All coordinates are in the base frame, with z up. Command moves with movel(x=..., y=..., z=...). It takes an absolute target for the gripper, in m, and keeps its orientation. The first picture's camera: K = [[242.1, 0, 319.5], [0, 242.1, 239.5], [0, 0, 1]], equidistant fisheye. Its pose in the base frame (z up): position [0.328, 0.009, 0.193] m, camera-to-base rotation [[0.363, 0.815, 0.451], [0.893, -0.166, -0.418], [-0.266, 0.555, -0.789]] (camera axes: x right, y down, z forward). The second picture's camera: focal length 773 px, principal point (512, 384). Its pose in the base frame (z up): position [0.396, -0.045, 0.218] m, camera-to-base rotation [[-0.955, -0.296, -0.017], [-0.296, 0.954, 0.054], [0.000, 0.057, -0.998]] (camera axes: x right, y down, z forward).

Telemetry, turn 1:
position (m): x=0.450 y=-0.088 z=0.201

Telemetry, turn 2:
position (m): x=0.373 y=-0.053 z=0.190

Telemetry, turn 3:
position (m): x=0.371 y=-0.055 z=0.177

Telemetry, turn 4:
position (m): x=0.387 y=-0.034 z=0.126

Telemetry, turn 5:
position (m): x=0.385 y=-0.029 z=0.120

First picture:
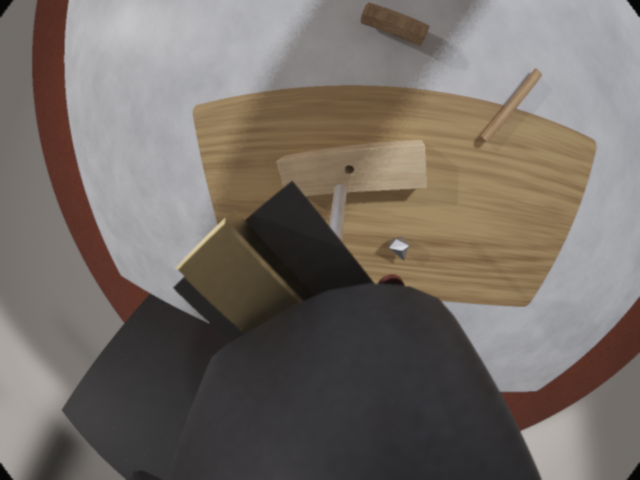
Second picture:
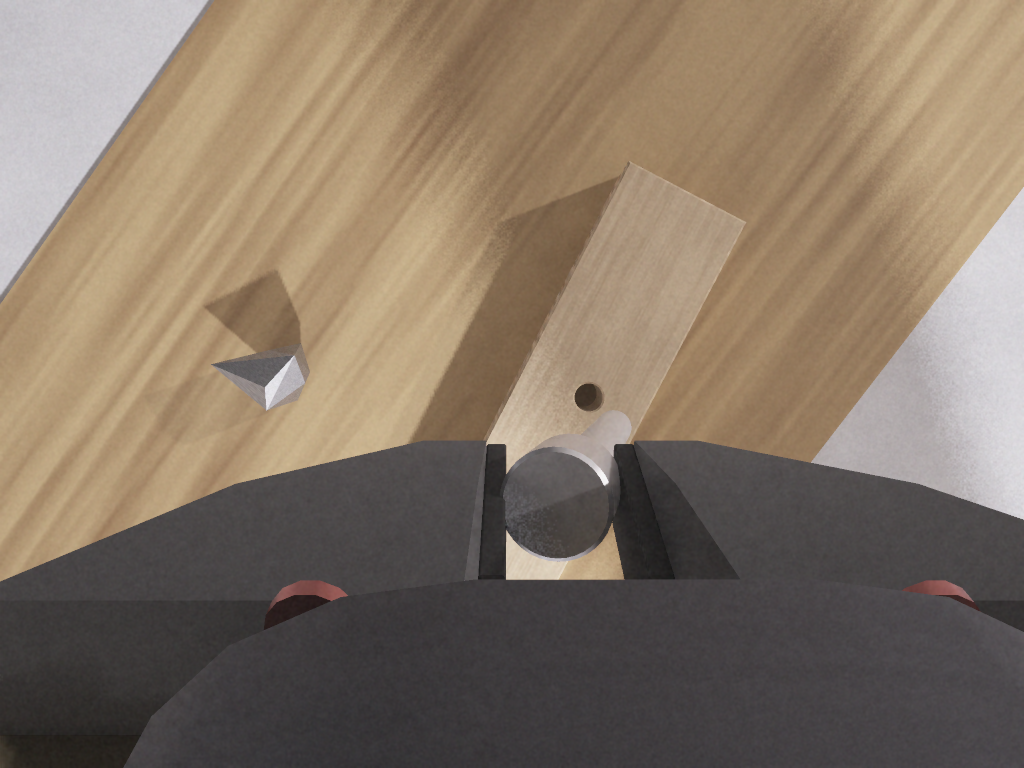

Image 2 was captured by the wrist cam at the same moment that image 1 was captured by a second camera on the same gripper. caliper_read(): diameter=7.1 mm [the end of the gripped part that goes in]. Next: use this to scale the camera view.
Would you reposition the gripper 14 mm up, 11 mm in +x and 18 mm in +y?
movel(x=0.396, y=-0.011, z=0.134)
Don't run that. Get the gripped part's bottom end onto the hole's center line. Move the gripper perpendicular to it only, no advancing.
movel(x=0.386, y=-0.031, z=0.120)
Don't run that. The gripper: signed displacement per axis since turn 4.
x=-0.002 y=0.005 z=-0.006
